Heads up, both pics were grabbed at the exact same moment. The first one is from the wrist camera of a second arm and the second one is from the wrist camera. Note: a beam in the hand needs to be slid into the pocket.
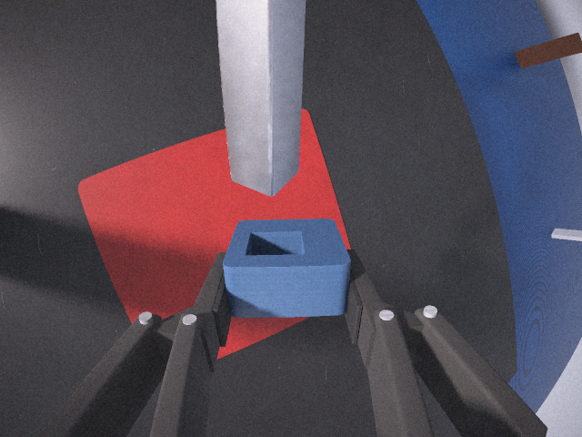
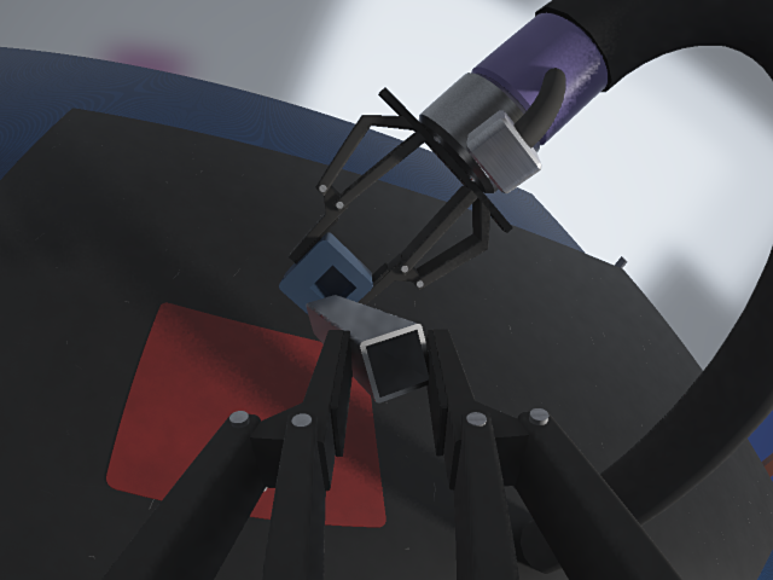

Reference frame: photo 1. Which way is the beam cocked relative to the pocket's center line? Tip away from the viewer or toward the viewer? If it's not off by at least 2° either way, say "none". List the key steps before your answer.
If it were straight, the beam would be seen about 78° from end-on
It's seen about 54° from end-on
Its rear end leans 78 - 54 = 24° toward the viewer, so its tip points away from the viewer
Answer: Away

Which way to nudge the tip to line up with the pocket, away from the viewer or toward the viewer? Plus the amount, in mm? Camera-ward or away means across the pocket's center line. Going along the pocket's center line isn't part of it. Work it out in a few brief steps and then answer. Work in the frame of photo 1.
Photo 1: tip at (265, 174), pocket at (275, 242)
Photo 2: tip at (325, 314), pocket at (333, 287)
Let g be the gap along the axis, d the offset away from photo 1's camera, and s the offset to the right in photo 1
s ≈ -3.0 mm
In photo 1 it looks 26.5 mm out along the axis: 0.91 g + 0.41 d + 0.01 s = 26.5
In photo 2 it looks 16.9 mm out along the axis: 0.37 g + 0.81 d - 0.45 s = 16.9
Solving: g = 25.8 mm, d = 7.4 mm
Answer: 7.4 mm toward

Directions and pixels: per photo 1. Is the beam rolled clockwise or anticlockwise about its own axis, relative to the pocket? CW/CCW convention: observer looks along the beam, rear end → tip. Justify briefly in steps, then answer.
Across its tip, its midline runs from (245, 167) to (287, 183)
Matched to the pocket, that would run from (240, 175) to (290, 175)
So it's rolled about 32° clockwise
Answer: Clockwise

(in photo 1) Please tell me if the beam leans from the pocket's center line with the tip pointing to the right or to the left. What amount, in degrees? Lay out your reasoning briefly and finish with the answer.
Tip at (265, 174)
50 mm back along its center line: (262, 47)
If it were straight, that would be at (262, 46)
The difference has a component of 0.6 px to the right
At about 2.92 px/mm, that's 0.6 / 2.92 = 0.2 mm
Its rear end leans asin(0.2 / 50) = 0° that way
Answer: 0°

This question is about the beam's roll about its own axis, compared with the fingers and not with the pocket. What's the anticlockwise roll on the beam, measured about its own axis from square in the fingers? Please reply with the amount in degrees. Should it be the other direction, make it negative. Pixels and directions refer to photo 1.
14
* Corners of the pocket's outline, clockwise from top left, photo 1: (250, 232), (301, 231), (304, 254), (245, 255)
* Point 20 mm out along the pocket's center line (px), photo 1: (273, 193)
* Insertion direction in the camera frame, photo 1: [0.01, 0.94, 0.35]
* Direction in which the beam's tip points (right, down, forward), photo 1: [-0.02, 0.72, 0.69]
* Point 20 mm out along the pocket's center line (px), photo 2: (330, 299)
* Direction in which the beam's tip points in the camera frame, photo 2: [-0.31, -0.06, 0.95]
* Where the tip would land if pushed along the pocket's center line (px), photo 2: (329, 298)
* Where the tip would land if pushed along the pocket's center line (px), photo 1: (267, 235)

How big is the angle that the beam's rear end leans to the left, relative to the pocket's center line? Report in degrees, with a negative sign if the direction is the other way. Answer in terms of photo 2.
-11

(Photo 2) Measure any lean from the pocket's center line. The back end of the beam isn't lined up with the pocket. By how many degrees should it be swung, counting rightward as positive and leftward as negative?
-11°
